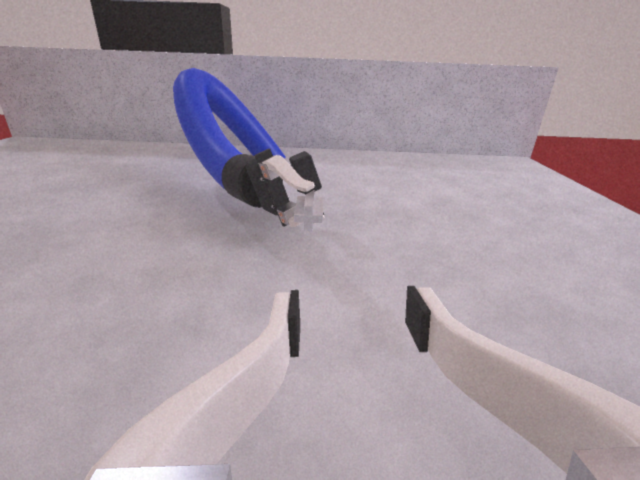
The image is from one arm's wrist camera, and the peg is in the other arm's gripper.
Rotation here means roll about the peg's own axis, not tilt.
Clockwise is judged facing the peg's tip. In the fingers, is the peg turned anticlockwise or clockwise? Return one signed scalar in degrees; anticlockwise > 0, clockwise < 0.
-18

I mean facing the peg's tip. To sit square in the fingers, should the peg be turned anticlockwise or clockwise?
Anticlockwise
